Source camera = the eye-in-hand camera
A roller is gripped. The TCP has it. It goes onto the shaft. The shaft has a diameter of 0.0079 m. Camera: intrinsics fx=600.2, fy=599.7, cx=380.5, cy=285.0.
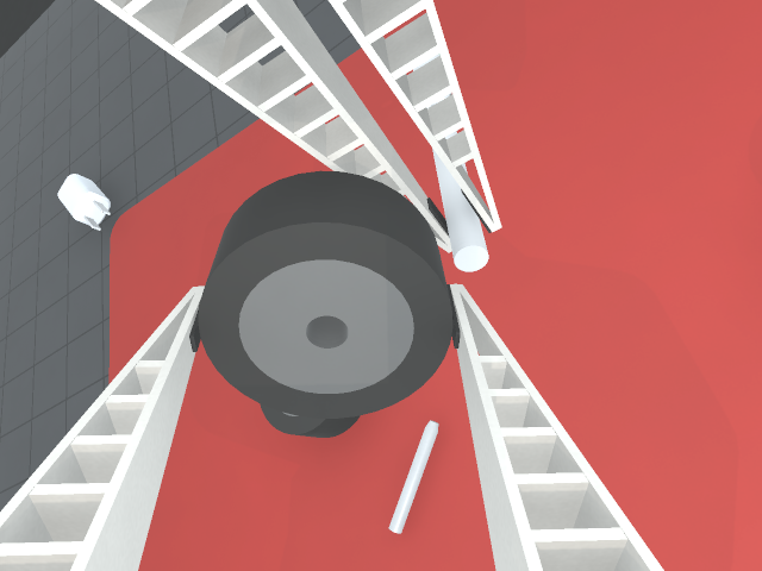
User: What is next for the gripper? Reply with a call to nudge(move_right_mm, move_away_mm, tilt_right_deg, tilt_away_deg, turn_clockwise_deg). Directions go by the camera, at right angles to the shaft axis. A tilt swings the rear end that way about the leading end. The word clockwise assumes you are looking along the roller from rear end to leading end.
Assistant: nudge(31.7, 4.0, -1, 8, 0)
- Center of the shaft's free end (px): (471, 259)
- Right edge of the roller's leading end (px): (439, 259)
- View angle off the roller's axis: 34.2°
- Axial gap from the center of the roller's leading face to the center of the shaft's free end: 4 mm
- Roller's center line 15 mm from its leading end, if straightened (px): (328, 320)
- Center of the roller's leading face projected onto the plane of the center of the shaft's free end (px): (330, 259)
